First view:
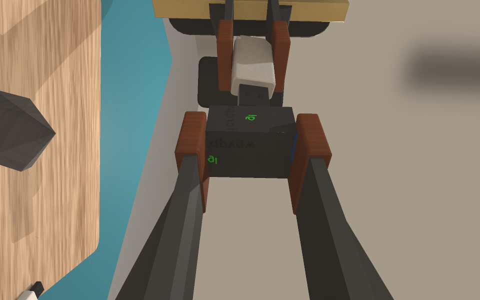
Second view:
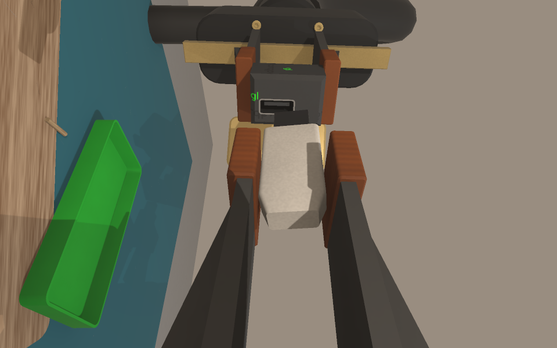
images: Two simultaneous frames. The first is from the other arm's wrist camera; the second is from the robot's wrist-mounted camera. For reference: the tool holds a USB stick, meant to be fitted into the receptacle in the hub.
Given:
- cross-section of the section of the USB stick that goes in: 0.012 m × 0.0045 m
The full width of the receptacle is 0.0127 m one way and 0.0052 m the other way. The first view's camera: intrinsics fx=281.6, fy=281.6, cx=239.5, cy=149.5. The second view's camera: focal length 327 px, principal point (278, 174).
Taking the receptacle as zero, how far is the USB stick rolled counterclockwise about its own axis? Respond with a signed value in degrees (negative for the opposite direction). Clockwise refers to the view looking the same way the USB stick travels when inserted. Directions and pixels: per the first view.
+8
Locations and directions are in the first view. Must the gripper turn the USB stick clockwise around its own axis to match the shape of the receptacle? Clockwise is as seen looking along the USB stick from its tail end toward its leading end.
yes
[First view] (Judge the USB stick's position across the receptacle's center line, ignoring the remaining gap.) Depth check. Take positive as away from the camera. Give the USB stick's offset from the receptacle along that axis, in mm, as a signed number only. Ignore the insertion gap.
+1
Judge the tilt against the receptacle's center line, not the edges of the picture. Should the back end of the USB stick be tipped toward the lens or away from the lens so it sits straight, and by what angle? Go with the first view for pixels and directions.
Away from the lens, 10°
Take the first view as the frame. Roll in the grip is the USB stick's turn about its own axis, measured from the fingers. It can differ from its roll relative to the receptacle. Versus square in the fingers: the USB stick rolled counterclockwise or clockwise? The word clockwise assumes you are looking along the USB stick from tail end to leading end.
counterclockwise
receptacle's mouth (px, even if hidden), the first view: (239, 122)
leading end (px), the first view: (253, 109)
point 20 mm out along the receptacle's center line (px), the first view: (239, 93)
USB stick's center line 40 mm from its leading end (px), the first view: (251, 51)
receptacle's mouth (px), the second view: (276, 107)
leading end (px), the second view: (291, 116)
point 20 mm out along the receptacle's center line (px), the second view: (275, 130)
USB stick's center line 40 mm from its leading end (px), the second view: (292, 199)
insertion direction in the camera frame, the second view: [0.01, -0.55, 0.83]
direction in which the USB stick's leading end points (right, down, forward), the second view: [0.02, -0.69, 0.72]
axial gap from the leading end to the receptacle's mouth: 9 mm
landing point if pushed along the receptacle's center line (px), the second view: (291, 106)
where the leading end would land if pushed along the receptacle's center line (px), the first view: (254, 123)
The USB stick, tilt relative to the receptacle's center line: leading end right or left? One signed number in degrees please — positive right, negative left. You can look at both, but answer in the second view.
+1
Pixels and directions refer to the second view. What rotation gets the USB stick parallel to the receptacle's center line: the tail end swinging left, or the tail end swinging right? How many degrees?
right, 1°
